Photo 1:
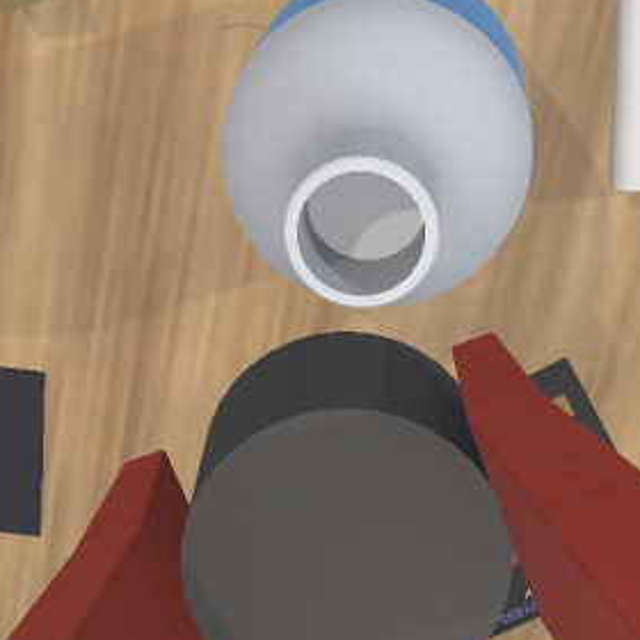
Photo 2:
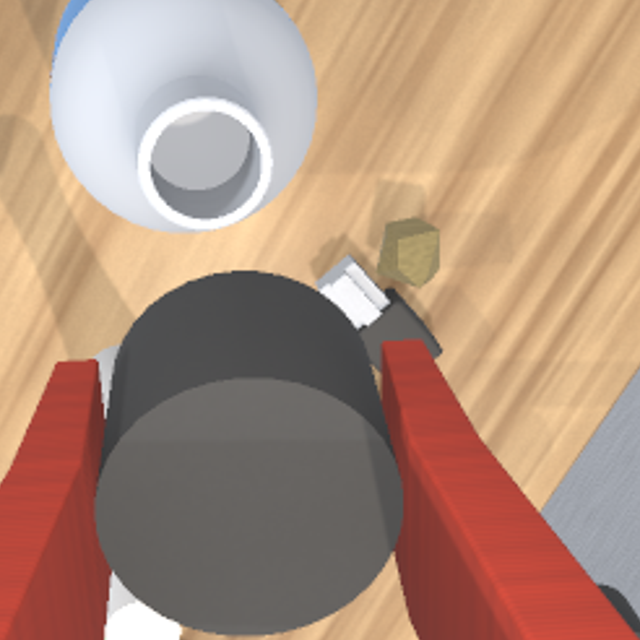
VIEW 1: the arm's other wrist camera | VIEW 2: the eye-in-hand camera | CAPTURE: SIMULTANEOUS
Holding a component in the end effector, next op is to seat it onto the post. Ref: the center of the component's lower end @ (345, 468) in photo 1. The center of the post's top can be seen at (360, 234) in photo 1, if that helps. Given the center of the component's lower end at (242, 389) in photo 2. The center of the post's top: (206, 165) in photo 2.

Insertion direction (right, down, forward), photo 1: [0.07, -0.43, 0.90]
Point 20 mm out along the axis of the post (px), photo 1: (352, 276)
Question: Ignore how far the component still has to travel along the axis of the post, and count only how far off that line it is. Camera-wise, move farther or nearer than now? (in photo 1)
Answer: Farther
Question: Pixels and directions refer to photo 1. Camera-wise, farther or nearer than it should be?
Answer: Nearer
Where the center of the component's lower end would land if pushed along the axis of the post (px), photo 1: (383, 221)
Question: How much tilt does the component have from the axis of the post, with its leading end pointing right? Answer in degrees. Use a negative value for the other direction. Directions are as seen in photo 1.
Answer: -3
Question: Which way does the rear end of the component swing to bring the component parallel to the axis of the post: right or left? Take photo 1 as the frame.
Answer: Left
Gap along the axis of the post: 86.5 mm
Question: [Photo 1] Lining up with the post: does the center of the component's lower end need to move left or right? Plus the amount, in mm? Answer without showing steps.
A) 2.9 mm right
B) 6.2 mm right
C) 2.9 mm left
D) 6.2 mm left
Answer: C
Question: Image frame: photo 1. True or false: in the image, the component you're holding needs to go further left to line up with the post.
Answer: True
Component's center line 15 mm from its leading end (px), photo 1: (346, 526)
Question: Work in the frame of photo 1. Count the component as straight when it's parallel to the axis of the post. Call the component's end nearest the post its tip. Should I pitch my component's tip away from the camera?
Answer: No.
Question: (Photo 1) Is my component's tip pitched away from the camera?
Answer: Yes.
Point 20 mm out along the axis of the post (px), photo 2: (217, 200)
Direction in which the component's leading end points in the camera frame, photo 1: [0.00, -0.36, 0.93]
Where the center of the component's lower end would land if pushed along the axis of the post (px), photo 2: (184, 172)
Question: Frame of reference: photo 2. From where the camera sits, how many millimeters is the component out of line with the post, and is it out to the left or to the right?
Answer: 3.9 mm, to the left
